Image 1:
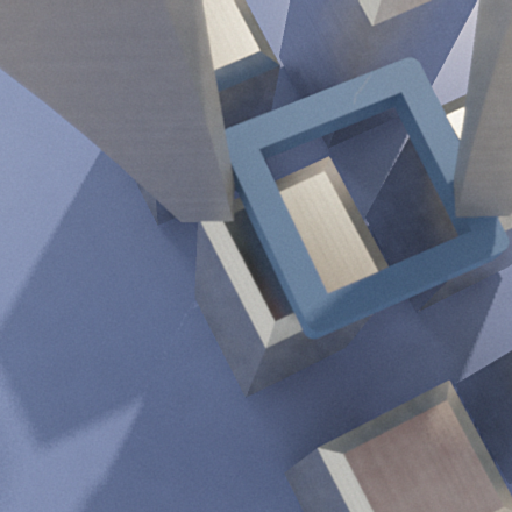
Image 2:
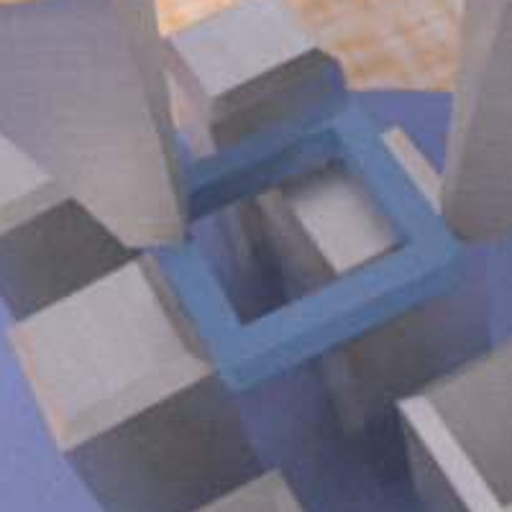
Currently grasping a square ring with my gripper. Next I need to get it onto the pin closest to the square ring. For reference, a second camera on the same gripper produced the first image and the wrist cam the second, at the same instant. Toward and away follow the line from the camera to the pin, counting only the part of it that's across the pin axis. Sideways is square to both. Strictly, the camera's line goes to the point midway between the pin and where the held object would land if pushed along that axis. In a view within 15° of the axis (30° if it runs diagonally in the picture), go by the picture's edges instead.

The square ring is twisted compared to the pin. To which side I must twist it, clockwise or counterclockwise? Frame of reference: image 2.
Counterclockwise

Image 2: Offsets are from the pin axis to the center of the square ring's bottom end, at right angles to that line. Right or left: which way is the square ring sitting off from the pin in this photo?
left

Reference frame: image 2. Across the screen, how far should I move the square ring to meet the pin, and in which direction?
7.9 mm to the right

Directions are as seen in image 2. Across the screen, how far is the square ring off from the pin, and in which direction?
7.9 mm to the left

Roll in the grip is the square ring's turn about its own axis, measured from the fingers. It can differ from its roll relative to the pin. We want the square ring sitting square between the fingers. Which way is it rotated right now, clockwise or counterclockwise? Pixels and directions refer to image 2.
Right now it's rotated counterclockwise, by 25°.

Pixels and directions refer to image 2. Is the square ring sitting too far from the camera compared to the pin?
No

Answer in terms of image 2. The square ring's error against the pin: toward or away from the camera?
Toward
